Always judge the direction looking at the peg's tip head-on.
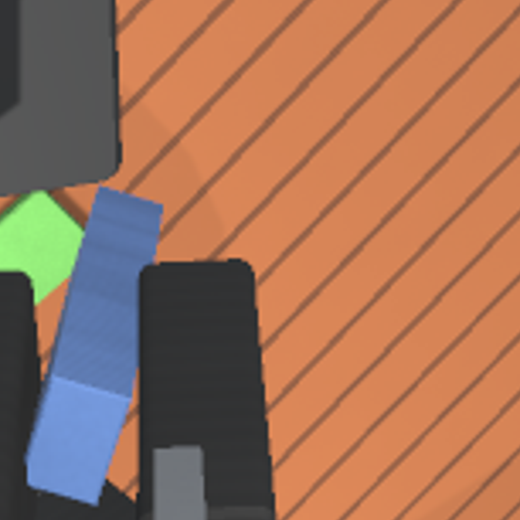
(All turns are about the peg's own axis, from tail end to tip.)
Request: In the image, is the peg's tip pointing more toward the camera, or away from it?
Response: Away
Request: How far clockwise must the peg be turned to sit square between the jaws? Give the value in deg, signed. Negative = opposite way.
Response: 20
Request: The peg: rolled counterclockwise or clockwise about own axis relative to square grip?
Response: Counterclockwise
